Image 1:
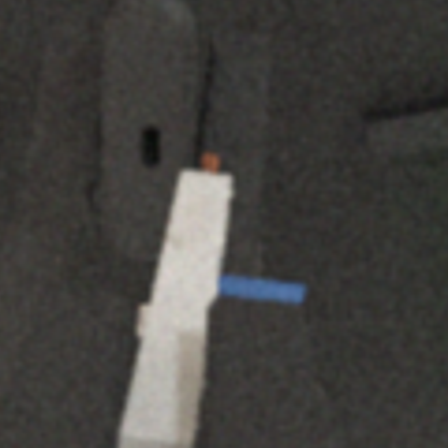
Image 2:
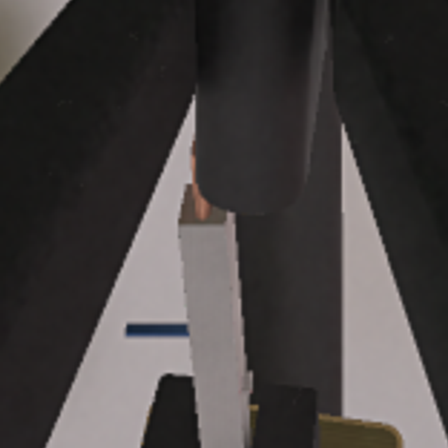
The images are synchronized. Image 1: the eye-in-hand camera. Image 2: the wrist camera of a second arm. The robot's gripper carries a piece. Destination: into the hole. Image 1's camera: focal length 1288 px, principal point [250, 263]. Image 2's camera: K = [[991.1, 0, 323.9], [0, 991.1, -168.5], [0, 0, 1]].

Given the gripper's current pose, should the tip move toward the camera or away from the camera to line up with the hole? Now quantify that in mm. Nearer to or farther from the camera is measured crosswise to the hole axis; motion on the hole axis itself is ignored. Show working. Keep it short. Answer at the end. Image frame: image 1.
Image 1: tip at [209, 172], hole at [150, 147]
Image 2: tip at [199, 142], hole at [265, 115]
Let g be the gap along the axis, d the offset away from image 1's camera, and s the offset to the right in image 1
s ≈ 8.1 mm
In image 1 it looks 2.1 mm out along the axis: 0.38 g + 0.93 d - 0.06 s = 2.1
In image 2 it looks 3.3 mm out along the axis: 0.79 g + 0.61 d - 0.05 s = 3.3
Solving: g = 3.7 mm, d = 1.3 mm
Answer: toward, 1.3 mm
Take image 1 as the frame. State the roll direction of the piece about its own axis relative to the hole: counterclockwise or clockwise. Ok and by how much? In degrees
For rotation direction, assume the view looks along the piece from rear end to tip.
clockwise, 3 degrees
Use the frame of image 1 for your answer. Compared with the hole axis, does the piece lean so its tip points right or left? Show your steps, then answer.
Tip at [209, 172]
50 mm back along its center line: [174, 360]
If it were straight, that would be at [204, 369]
The difference has a component of 31.0 px left
At about 10.13 px/mm, that's 31.0 / 10.13 = 3.1 mm
Its rear end leans asin(3.1 / 50) = 4° that way, so its tip points right
Answer: right
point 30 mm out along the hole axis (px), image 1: [137, 245]
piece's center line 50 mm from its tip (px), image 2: [224, 418]
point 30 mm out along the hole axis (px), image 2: [262, 294]
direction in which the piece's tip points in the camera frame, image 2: [-0.02, -0.92, -0.38]
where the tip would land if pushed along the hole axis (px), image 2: [199, 118]
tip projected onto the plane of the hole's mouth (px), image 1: [209, 161]
